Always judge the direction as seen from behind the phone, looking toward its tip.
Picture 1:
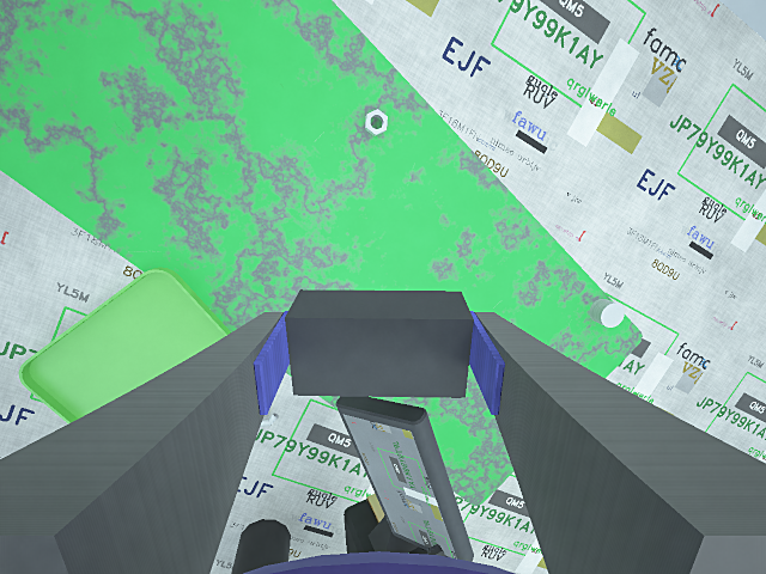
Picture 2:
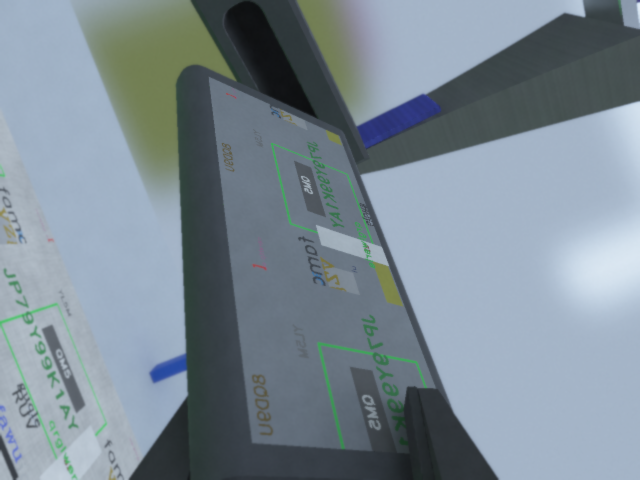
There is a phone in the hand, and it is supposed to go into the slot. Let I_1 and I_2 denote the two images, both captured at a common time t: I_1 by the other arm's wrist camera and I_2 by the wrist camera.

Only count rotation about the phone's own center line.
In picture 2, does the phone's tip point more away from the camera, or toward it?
away
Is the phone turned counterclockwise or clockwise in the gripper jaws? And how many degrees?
33° clockwise
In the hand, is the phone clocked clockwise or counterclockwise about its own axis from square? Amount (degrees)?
33° clockwise
